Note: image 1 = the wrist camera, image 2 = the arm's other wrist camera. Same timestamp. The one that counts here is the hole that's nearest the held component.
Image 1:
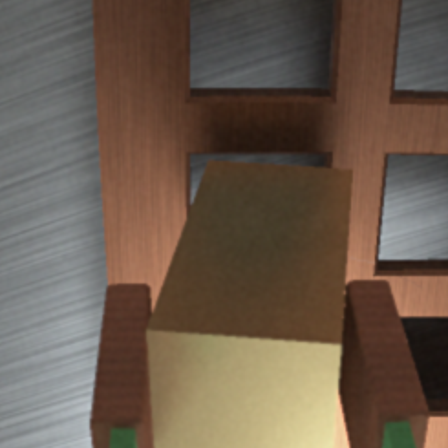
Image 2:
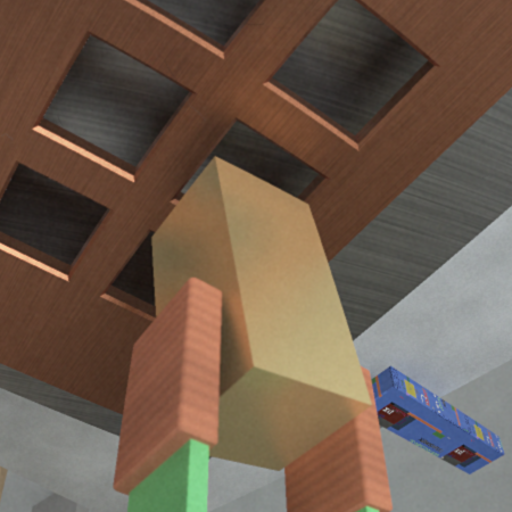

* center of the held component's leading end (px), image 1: (278, 228)
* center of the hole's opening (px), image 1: (257, 216)
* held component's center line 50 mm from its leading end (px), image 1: (248, 379)
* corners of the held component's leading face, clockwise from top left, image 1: (208, 160), (353, 169), (343, 293), (209, 283)
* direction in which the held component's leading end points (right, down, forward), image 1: [0.06, -0.58, 0.81]
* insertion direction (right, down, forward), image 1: [-0.10, -0.58, 0.81]
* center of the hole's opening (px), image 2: (249, 189)
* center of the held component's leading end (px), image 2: (229, 220)
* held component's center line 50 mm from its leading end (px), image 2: (261, 388)
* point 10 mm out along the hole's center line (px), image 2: (250, 210)
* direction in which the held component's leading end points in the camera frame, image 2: [-0.13, -0.80, 0.58]
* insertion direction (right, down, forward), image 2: [0.00, -0.75, 0.67]
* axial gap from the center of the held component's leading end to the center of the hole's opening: 12.2 mm
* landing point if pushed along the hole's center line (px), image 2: (230, 193)
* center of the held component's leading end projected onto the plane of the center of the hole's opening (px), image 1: (274, 200)
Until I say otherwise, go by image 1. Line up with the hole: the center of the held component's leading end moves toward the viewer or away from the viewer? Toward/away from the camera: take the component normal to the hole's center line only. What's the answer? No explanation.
away
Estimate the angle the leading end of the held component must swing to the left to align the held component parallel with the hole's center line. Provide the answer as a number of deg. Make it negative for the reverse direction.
9
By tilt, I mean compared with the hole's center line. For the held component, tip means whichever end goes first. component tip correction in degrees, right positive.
-9
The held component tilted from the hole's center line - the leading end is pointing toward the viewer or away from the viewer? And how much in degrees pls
away, 2°
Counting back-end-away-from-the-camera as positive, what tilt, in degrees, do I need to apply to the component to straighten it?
2 degrees
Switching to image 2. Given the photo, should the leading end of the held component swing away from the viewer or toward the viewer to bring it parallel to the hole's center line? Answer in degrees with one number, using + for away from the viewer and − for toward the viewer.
6
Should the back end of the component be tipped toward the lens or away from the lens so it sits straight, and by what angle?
Toward the lens, 6°
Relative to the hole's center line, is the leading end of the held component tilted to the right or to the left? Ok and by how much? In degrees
left, 8°
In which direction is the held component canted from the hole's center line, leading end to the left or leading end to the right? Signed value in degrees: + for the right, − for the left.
-8
